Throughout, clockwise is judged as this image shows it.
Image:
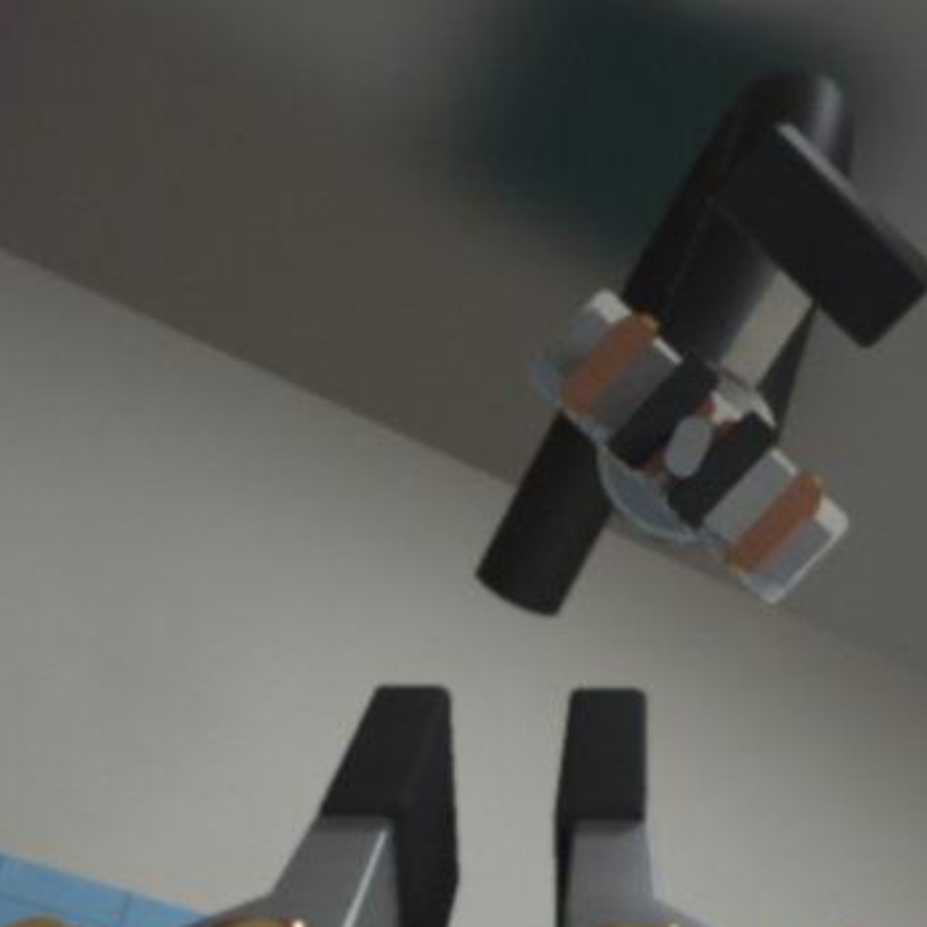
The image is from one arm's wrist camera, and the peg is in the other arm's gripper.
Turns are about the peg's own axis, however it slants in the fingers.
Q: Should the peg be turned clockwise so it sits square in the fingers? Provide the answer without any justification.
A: Yes
